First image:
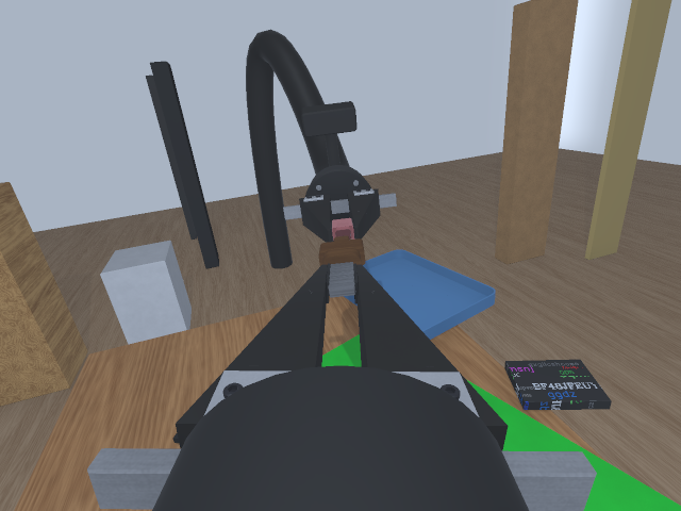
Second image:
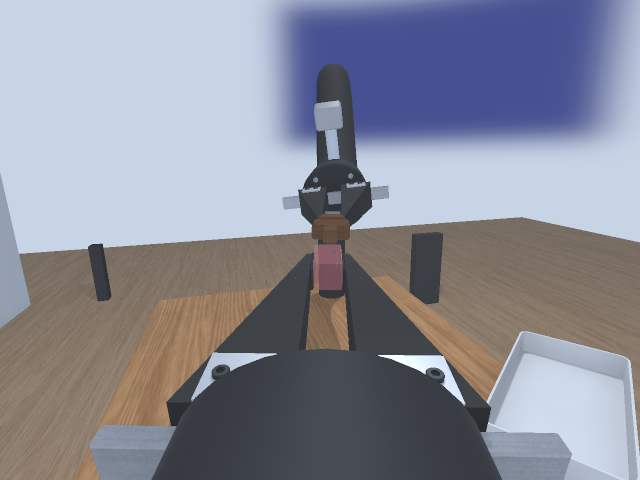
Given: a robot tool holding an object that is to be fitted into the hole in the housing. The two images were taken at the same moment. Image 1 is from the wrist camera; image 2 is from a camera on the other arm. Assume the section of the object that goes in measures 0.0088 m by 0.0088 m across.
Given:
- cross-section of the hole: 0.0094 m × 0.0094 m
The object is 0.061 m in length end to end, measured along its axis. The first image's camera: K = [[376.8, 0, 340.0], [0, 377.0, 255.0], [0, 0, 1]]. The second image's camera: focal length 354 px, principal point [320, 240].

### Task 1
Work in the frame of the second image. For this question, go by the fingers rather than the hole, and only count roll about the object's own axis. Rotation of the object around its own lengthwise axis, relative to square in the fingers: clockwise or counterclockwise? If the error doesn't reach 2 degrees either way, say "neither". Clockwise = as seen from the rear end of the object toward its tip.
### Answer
Counterclockwise
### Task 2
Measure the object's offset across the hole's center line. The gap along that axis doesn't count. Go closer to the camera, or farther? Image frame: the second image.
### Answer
Farther.
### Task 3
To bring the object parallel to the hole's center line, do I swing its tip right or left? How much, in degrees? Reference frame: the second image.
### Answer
2 degrees right
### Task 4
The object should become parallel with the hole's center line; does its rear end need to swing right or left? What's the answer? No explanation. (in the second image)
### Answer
Left
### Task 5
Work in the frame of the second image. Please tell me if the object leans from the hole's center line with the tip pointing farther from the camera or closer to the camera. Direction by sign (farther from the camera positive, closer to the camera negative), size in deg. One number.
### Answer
-4
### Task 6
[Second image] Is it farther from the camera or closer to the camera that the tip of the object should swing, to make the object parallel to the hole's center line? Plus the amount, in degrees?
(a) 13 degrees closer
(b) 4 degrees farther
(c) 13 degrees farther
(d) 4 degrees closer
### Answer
b
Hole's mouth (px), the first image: [343, 237]
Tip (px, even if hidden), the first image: [342, 243]
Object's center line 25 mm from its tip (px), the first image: [342, 259]
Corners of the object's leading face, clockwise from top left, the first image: [333, 237], [348, 235], [350, 249], [335, 250]
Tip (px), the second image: [330, 236]
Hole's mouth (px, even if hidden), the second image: [327, 256]
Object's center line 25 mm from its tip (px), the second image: [331, 225]
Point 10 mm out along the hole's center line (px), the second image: [328, 249]
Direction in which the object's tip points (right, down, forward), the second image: [-0.06, 0.29, -0.96]
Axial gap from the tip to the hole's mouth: 23.4 mm
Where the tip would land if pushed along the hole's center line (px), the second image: [330, 251]
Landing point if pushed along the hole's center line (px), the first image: [341, 233]
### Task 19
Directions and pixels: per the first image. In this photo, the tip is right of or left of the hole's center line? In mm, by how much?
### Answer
1.6 mm left
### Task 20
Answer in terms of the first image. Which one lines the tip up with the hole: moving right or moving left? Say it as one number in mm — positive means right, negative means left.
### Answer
1.6
